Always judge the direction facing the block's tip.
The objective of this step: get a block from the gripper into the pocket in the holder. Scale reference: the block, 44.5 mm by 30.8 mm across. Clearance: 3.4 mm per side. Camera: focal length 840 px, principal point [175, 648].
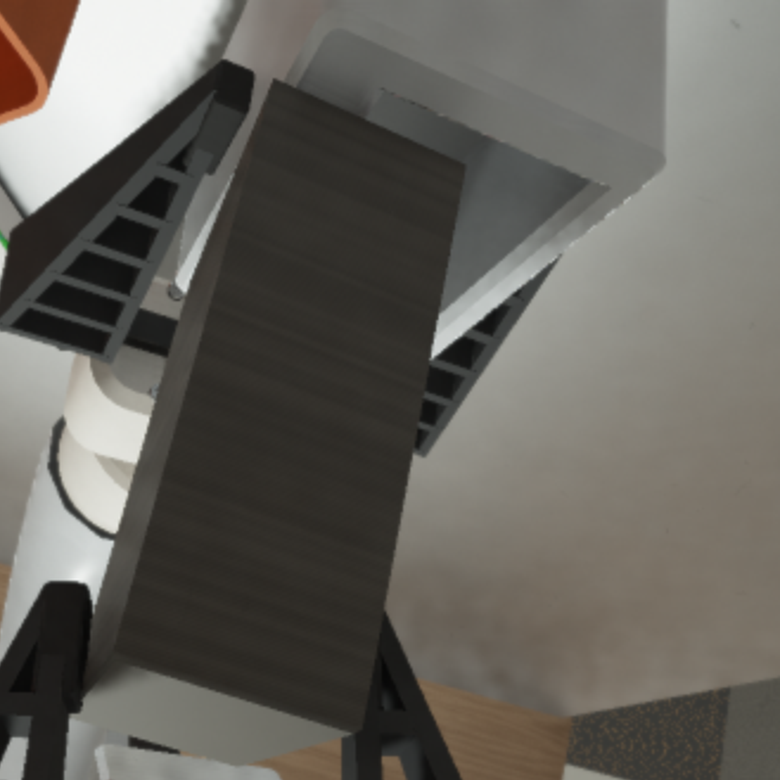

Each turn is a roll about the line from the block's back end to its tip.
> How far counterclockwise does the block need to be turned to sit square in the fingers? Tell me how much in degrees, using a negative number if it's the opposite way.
-16
